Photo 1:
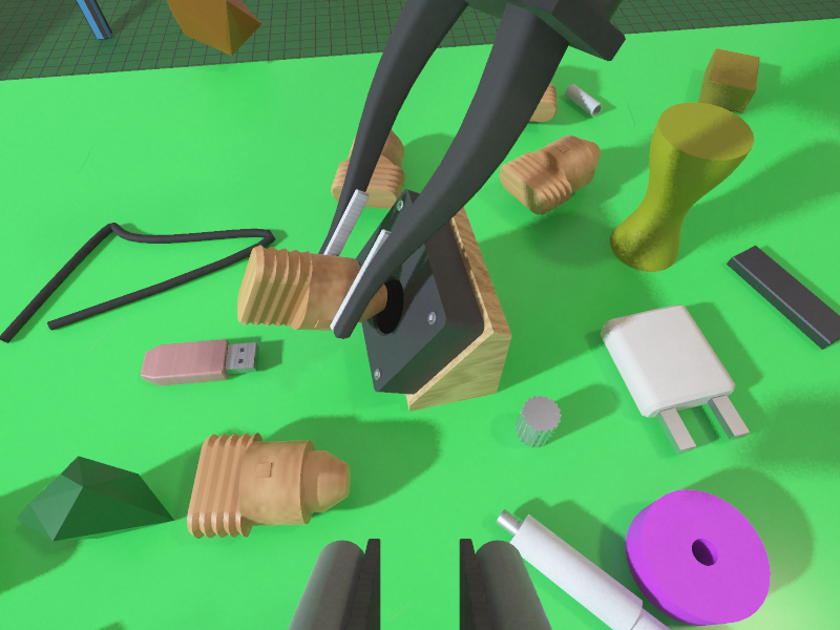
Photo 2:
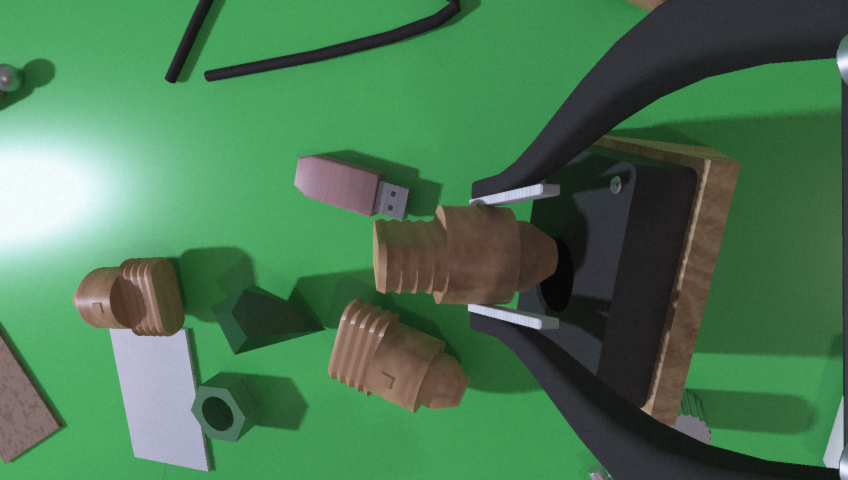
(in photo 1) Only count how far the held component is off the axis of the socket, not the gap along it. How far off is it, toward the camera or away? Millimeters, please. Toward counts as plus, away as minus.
-4.5 mm
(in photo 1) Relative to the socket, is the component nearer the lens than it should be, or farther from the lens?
Farther
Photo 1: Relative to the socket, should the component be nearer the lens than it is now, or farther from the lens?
Nearer
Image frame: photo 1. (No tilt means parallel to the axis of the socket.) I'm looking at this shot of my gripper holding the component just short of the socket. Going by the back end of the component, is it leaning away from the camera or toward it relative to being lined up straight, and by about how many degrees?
Away from the camera, 3.5°
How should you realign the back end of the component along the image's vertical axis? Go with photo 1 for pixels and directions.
Tilt it up
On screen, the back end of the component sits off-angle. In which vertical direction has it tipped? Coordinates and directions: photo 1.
Down
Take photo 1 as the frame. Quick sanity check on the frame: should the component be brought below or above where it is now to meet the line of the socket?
Below
